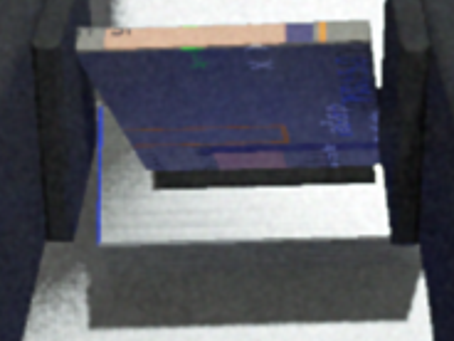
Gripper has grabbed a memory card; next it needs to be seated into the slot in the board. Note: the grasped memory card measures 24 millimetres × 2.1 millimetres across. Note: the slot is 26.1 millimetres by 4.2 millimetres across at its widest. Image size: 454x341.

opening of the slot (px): (264,169)
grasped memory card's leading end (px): (264,158)
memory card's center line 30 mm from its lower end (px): (224,44)
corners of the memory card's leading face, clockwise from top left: (147,151), (384,145), (384,165), (146,171)
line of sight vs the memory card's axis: 19.2 degrees
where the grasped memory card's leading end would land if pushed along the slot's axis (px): (265,227)
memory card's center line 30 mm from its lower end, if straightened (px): (263,42)
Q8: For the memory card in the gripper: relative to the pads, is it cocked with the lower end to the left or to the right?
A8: right
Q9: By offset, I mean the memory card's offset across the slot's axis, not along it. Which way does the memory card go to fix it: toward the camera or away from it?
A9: Away from the camera, 7.1 mm.
